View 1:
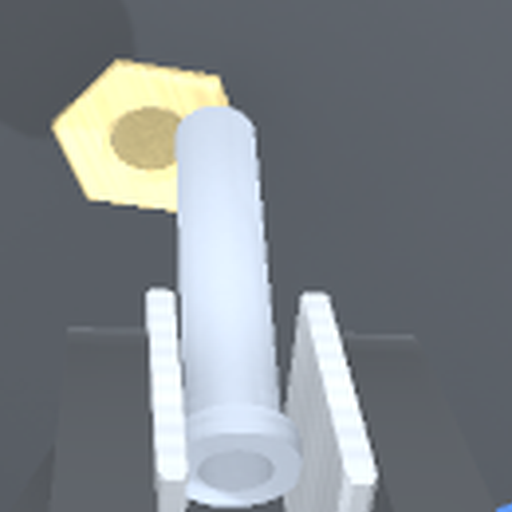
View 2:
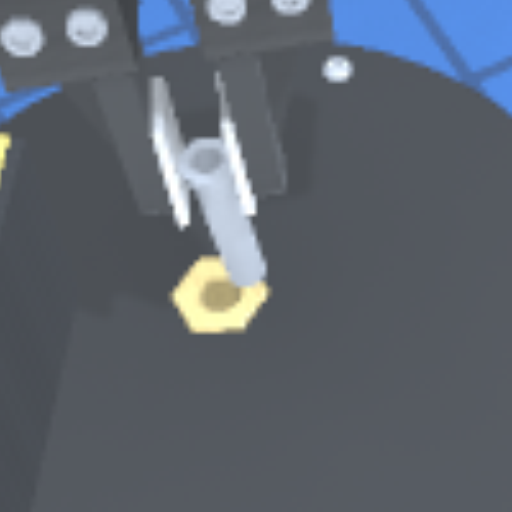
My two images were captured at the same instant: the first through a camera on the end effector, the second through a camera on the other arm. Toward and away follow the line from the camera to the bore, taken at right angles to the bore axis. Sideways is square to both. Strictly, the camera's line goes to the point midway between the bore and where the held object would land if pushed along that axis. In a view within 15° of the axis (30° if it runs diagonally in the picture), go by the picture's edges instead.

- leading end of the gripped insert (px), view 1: (214, 136)
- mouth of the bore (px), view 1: (150, 146)
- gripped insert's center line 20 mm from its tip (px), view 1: (227, 340)
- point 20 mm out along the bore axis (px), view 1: (155, 339)
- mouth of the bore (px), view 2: (219, 291)
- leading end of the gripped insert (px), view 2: (246, 270)
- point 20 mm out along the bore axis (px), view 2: (192, 218)
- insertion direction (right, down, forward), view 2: [0.03, 0.53, 0.85]
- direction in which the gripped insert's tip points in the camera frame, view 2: [0.03, 0.50, 0.86]
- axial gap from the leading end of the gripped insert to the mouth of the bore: 1 mm
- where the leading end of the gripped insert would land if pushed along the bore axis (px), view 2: (248, 275)
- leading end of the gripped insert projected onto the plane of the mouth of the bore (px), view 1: (214, 125)

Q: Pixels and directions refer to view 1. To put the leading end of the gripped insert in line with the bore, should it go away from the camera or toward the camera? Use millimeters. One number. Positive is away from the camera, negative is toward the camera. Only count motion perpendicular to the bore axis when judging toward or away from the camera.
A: +2

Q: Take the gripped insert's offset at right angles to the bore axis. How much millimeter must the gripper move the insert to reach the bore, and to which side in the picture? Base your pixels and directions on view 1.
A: 5 mm to the left
